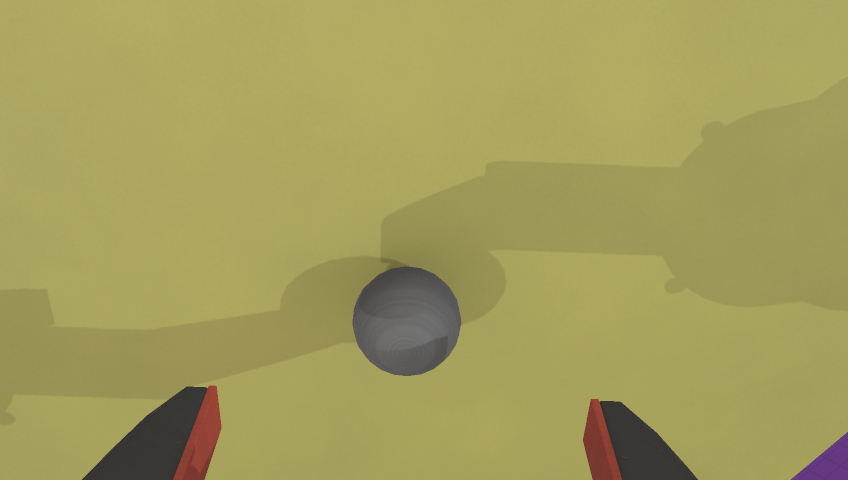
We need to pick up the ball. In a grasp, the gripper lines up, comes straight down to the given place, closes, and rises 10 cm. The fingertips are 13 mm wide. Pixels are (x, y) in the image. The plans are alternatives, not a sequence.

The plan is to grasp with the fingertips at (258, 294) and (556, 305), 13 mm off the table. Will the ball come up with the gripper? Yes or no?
Yes

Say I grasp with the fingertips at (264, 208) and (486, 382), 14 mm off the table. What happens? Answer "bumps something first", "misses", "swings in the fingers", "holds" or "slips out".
holds

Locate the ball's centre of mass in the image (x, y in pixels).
(406, 320)
